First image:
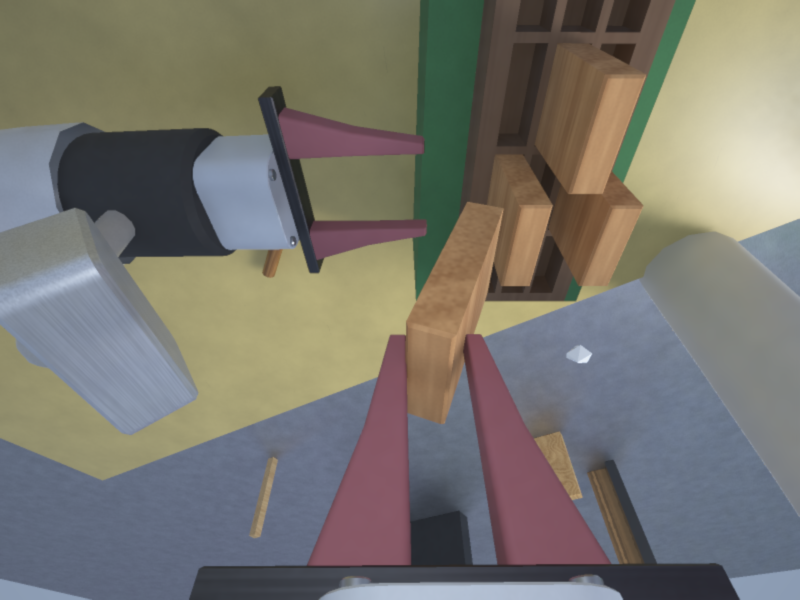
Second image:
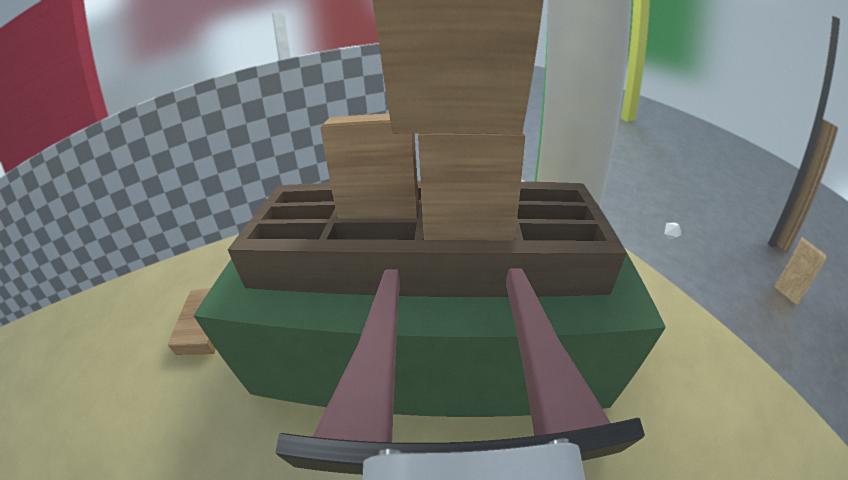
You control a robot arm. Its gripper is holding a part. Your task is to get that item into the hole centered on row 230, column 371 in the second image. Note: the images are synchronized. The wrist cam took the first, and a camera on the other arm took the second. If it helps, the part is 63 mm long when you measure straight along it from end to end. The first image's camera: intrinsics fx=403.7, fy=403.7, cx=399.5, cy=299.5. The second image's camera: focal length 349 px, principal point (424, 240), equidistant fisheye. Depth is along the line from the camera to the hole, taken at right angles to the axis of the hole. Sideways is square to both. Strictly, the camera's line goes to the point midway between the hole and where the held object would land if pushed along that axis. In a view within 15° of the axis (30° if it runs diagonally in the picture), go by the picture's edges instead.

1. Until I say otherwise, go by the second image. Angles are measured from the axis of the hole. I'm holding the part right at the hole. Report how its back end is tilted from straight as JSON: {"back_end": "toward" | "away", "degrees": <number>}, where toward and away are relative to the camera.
{"back_end": "toward", "degrees": 21}

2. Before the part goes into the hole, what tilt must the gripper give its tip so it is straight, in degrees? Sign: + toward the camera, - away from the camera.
+21°

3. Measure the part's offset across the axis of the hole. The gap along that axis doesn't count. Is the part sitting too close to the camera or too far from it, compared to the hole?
Too close

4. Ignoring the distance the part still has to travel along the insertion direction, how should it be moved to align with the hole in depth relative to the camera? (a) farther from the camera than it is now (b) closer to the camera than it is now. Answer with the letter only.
a

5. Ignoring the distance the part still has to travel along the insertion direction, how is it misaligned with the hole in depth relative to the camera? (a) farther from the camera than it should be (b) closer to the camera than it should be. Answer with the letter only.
b

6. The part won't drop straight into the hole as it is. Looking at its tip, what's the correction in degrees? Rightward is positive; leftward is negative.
-2°

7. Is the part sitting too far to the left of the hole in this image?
No

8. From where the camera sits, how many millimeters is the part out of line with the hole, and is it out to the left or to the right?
34 mm, to the right

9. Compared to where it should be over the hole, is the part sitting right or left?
right
